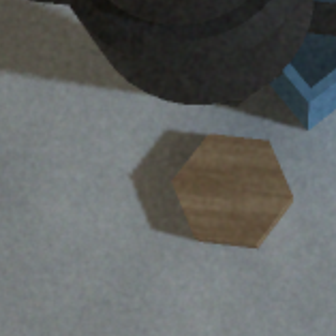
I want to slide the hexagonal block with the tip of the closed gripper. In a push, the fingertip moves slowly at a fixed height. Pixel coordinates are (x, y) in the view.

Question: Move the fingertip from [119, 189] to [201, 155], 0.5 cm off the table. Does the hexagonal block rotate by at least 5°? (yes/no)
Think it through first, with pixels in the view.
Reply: In the view, it goes mostly right.
The center of mass is at [233, 191].
The push's line passes above the center of mass.
Pushing right, above the center of mass, turns it clockwise.
Answer: yes
